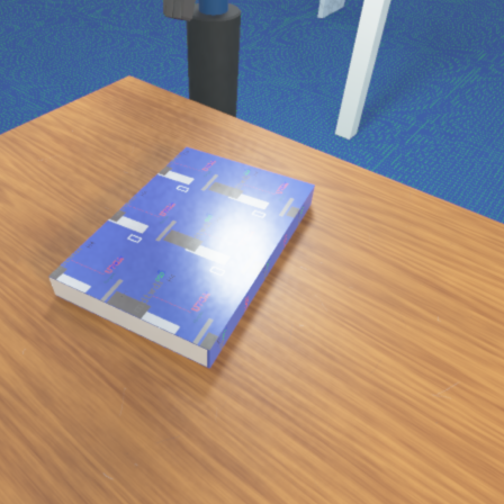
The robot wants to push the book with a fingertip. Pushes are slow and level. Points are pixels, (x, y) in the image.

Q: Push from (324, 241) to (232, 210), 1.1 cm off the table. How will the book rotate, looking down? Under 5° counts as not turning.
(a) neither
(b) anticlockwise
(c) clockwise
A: b
